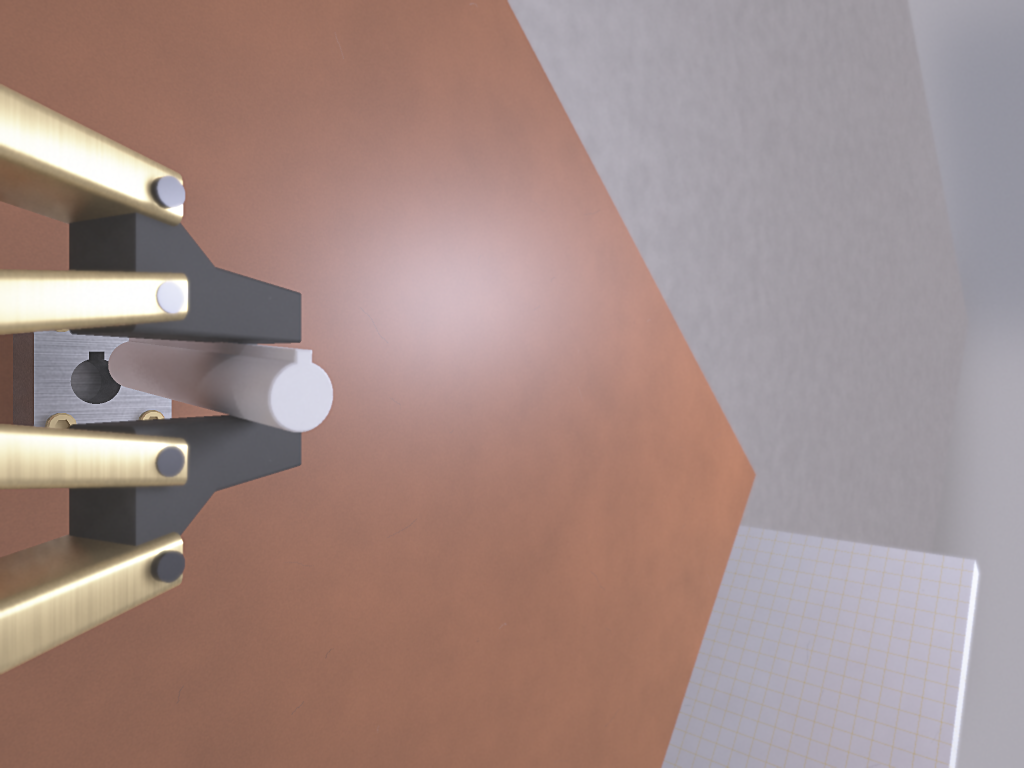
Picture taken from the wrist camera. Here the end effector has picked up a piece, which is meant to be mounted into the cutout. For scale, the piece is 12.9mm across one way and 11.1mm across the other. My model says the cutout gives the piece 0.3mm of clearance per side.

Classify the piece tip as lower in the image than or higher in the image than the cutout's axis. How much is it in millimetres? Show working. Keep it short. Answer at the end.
Tip at (134, 364), cutout at (96, 381)
Gap along the axis ≈ 26.0 mm
Pushed straight in, it lands at (96, 366)
Its miss has a component of 15.2 px up in the image
Scale that way ≈ 3.88 px/mm
Offset = 15.2 / 3.88 = 3.9 mm
=> 3.9 mm higher
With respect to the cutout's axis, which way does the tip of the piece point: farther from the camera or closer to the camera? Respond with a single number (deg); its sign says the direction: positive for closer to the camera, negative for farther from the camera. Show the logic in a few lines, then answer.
Tip at (134, 364)
50 mm back along its center line: (228, 382)
If it were straight, that would be at (237, 360)
The difference has a component of 8.7 px closer to the camera
At about 5.28 px/mm, that's 8.7 / 5.28 = 1.6 mm
Its back end leans asin(1.6 / 50) = 2° that way, so its tip points farther from the camera
=> -2
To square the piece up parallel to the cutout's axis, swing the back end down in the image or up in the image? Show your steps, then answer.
Tip at (134, 364)
50 mm back along its center line: (228, 382)
If it were straight, that would be at (237, 360)
The difference has a component of 21.9 px down in the image
At about 5.47 px/mm, that's 21.9 / 5.47 = 4.0 mm
Its back end leans asin(4.0 / 50) = 5° that way, so its tip points up in the image
=> Up
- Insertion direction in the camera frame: [-0.74, 0.00, 0.67]
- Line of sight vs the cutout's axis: 17°
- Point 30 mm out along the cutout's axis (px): (141, 381)
